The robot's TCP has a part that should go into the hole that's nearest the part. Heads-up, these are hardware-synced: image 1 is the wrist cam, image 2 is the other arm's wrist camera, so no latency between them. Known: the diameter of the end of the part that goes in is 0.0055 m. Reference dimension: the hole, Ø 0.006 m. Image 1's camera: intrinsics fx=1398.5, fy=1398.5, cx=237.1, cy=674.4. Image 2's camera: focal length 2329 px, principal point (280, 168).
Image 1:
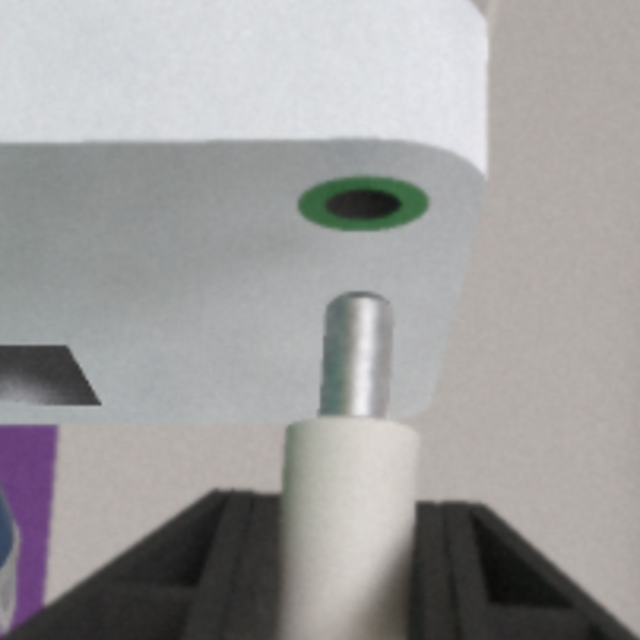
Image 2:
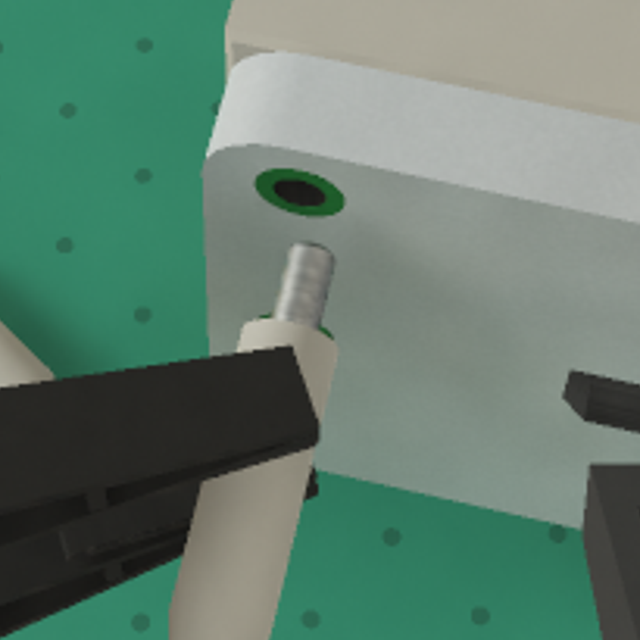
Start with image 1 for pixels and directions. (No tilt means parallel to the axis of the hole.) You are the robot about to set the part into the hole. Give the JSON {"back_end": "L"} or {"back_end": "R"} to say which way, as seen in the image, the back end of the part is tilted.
{"back_end": "L"}

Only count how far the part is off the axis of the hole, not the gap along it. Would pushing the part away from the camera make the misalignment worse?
Yes
